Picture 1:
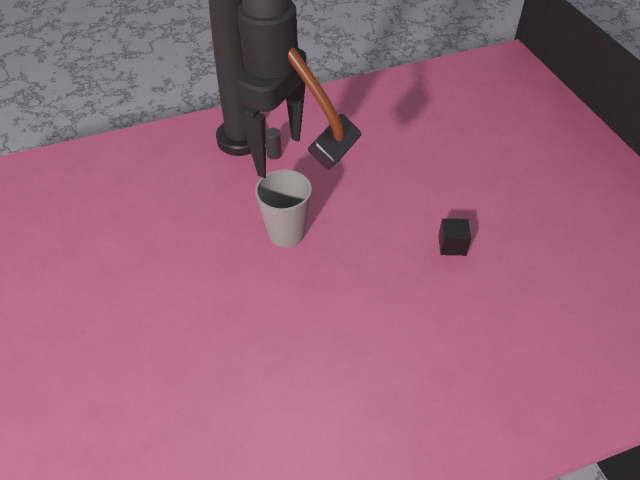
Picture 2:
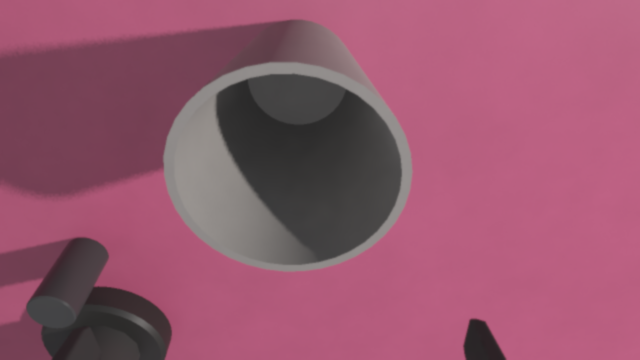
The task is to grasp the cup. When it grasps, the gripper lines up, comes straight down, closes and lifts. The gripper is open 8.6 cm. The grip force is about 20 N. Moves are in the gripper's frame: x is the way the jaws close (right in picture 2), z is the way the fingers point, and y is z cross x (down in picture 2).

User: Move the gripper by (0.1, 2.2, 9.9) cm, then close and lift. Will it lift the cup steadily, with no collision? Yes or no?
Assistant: Yes
